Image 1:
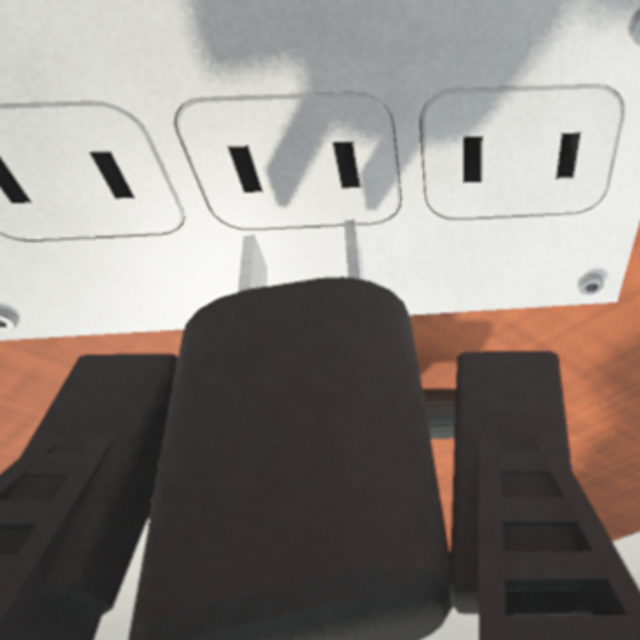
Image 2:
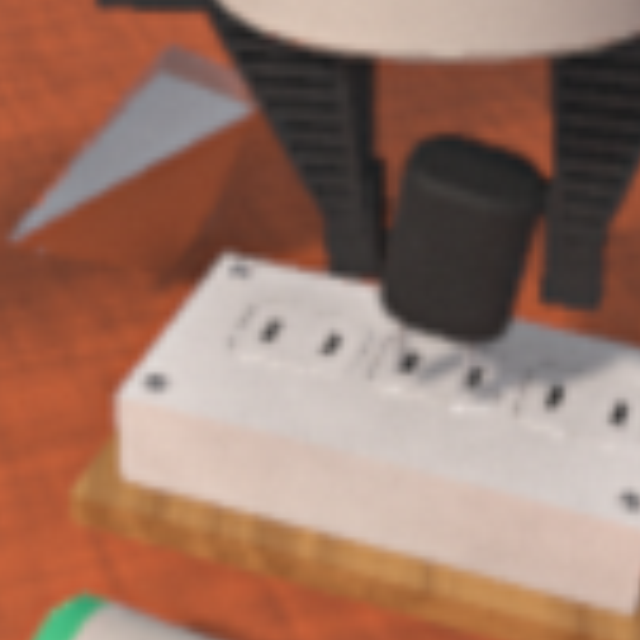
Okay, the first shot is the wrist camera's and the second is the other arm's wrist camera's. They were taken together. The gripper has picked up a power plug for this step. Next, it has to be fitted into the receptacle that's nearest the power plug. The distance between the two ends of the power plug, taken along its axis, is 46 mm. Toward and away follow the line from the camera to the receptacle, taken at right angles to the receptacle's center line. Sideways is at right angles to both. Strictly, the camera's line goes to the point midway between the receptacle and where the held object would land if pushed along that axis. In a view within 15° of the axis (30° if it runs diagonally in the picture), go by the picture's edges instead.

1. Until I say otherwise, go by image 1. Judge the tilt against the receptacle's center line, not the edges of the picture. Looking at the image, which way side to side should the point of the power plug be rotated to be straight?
Right
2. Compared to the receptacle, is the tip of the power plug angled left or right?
Left.
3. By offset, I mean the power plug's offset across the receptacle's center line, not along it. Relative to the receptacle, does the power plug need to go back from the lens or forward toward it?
Forward toward the lens, 8 mm.
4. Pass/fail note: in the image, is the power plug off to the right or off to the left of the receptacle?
Off to the right
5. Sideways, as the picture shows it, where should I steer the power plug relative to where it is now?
Further left
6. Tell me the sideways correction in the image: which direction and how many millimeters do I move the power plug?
Left, 3 mm
